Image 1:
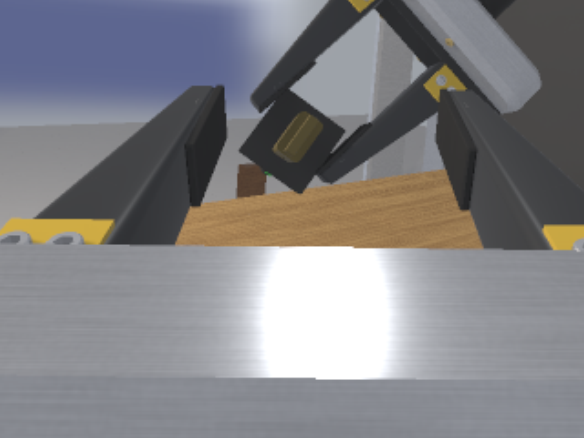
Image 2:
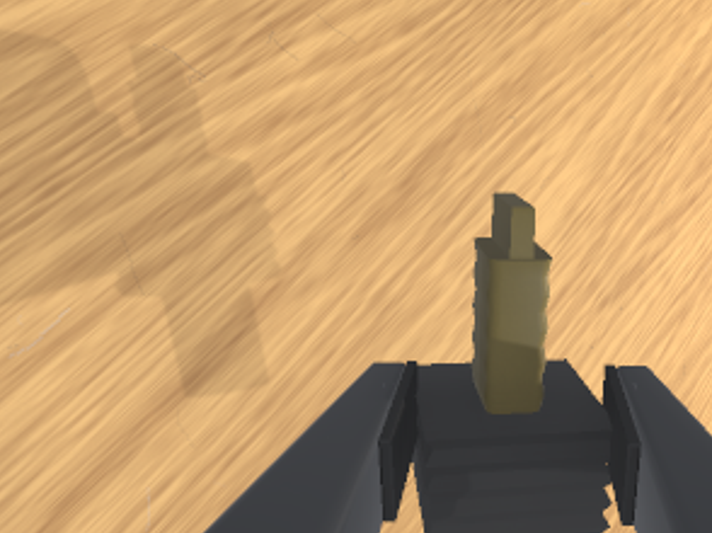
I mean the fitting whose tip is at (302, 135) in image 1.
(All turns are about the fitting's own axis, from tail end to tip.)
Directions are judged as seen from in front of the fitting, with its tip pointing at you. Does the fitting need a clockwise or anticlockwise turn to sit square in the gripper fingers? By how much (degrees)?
Clockwise, 12.0°
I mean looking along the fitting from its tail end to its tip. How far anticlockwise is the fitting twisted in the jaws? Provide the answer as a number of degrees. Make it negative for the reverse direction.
-12.0
